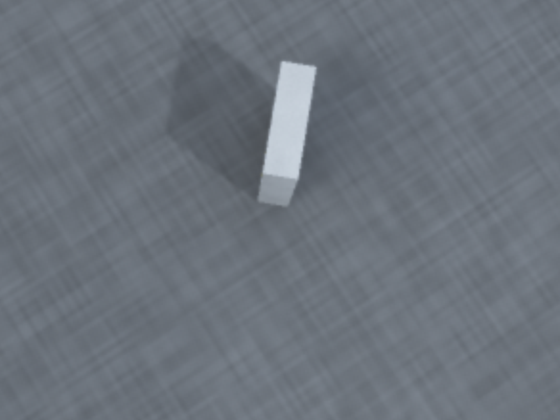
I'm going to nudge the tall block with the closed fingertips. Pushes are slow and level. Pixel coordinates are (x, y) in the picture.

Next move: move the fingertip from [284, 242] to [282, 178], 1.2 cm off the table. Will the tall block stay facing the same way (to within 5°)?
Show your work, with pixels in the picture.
In the picture, it goes mostly up.
The center of mass is at [284, 138]. Projected to the push's height, it's at [282, 150].
The push's line passes through the center of mass.
Pushing up, through the center of mass, slides it with almost no turn.
Answer: Yes.
